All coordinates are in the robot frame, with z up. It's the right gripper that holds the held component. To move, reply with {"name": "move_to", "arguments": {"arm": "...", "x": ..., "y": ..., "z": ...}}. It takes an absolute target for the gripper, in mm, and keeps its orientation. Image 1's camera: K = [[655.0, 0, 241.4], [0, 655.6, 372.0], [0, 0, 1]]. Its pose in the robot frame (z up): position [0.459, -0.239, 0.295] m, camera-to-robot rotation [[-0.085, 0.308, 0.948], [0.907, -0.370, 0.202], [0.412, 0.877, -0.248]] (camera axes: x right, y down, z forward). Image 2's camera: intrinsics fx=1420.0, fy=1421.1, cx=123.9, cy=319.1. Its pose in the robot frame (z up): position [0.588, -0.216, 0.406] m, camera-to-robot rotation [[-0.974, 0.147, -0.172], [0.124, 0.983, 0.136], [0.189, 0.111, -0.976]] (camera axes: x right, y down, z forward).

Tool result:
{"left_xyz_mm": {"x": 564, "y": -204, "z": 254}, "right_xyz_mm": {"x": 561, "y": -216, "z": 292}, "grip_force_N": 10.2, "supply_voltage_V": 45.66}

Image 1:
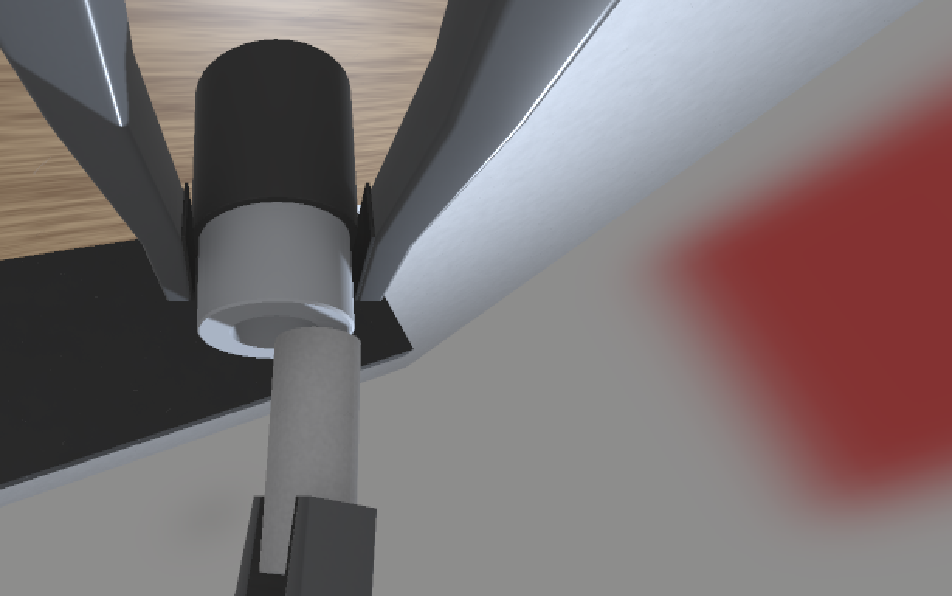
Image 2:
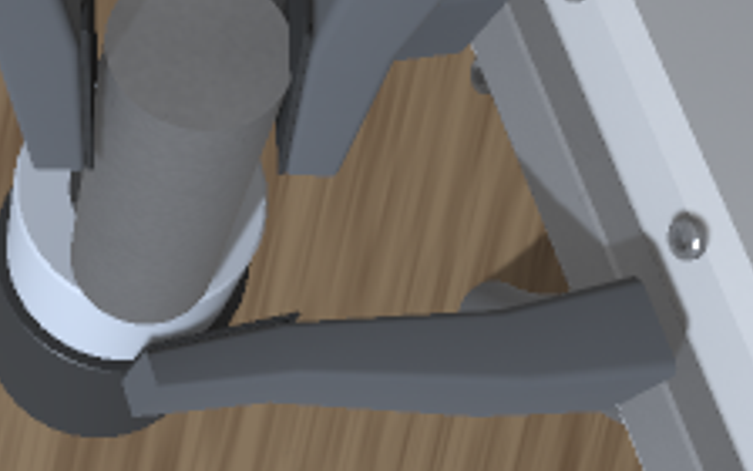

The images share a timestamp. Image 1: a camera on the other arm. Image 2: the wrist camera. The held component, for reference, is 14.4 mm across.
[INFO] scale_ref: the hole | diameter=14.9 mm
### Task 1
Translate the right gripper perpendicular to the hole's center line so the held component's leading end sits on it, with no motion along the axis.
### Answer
{"name": "move_to", "arguments": {"arm": "right", "x": 559, "y": -223, "z": 289}}
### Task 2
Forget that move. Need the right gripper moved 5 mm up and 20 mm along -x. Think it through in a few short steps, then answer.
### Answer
Now at {"x": 561, "y": -216, "z": 292}
Move by {"x": -20, "y": 0, "z": 5}
x: 561 - 20 = 541
y: -216 + 0 = -216
z: 292 + 5 = 297
Answer: {"name": "move_to", "arguments": {"arm": "right", "x": 541, "y": -216, "z": 297}}
